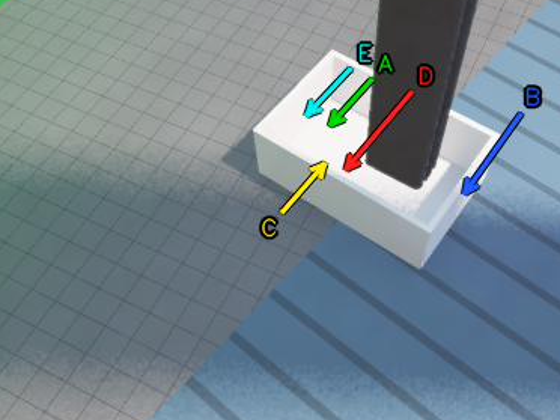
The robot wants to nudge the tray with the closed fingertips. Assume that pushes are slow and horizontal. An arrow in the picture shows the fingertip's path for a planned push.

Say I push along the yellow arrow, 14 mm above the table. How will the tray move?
It slides, and turns clockwise by about 15° (seen from above).
